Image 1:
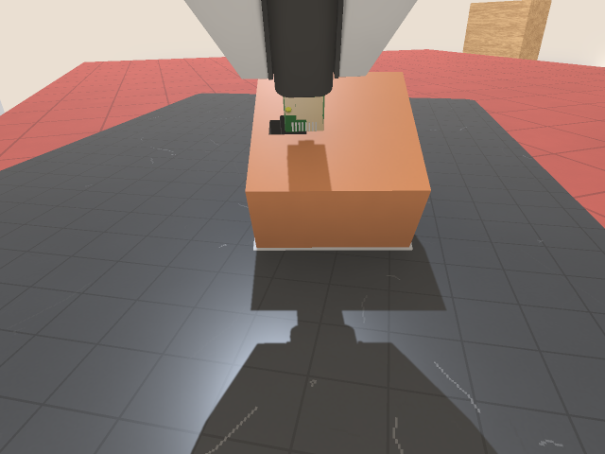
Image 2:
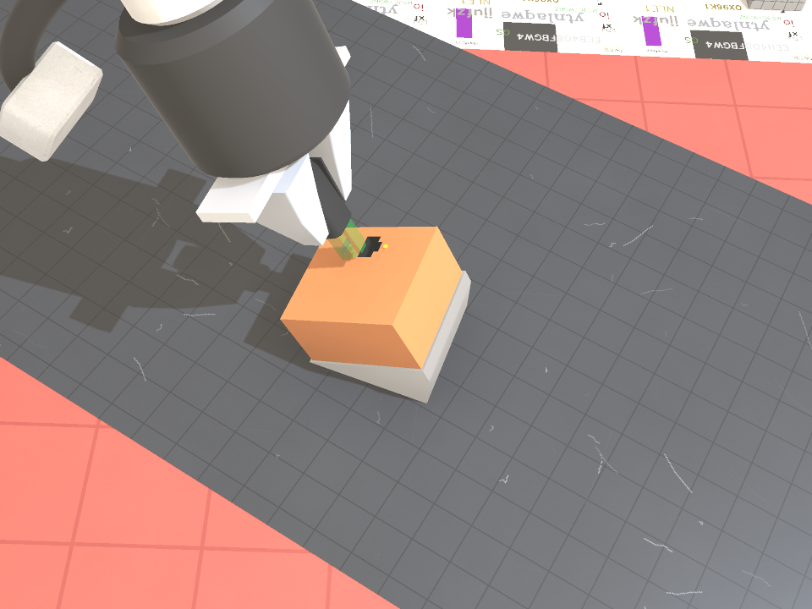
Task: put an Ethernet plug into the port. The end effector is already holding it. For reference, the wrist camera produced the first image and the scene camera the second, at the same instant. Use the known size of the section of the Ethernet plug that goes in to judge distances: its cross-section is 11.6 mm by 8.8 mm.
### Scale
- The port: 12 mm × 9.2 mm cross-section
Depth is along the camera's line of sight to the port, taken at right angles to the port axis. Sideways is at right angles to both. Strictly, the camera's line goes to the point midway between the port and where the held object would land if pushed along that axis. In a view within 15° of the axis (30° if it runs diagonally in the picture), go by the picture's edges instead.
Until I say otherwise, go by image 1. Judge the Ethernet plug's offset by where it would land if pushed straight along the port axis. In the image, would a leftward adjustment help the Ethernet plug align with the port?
Yes
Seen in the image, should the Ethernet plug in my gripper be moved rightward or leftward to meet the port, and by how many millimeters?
Leftward, 5.2 mm
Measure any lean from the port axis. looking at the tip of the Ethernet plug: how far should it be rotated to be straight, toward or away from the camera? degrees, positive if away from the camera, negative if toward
-4°
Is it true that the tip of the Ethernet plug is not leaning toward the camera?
Yes
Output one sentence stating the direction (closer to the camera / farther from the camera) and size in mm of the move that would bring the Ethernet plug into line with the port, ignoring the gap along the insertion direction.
Move it 3.6 mm farther from the camera.
